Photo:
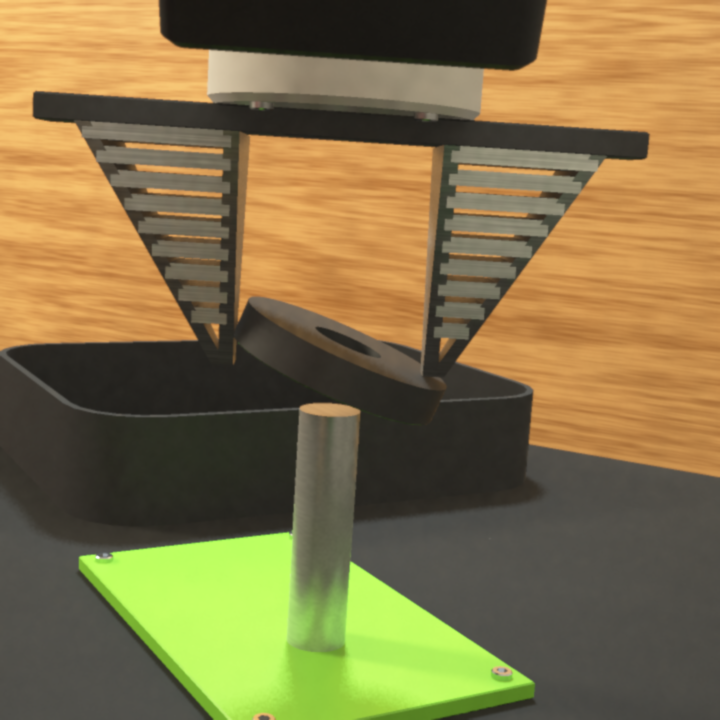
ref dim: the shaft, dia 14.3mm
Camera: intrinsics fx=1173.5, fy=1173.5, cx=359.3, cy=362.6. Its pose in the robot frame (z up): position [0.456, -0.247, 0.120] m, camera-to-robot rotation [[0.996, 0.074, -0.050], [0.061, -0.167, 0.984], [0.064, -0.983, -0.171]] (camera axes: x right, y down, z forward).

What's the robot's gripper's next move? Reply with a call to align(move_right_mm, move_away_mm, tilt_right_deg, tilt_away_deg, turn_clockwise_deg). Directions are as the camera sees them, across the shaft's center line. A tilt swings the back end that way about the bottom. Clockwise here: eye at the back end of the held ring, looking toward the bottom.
align(-0.1, 3.9, -20, 0, 0)
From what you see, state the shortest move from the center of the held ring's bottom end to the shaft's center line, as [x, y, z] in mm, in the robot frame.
[-0.4, 3.9, 0.0]
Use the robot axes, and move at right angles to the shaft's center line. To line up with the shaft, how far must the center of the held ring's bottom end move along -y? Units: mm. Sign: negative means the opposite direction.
-3.9
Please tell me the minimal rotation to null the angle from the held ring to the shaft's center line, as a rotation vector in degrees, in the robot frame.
[1, -20, 0]
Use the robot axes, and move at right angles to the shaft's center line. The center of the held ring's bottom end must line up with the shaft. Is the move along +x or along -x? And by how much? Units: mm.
-x, 0.4 mm
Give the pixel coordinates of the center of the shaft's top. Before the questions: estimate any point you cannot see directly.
(330, 409)
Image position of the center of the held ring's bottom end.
(332, 376)
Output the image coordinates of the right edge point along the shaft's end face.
(360, 411)
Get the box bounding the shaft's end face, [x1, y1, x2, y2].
[299, 403, 360, 416]
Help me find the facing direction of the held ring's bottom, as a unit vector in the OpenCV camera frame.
[-0.41, 0.90, 0.16]
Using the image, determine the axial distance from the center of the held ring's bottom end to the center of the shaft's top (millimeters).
8.7 mm
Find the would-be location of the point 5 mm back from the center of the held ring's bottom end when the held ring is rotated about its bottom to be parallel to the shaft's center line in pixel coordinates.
(334, 355)
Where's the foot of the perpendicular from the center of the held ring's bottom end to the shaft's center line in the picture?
(332, 373)
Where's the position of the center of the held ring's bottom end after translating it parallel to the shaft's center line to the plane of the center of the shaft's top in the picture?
(330, 413)
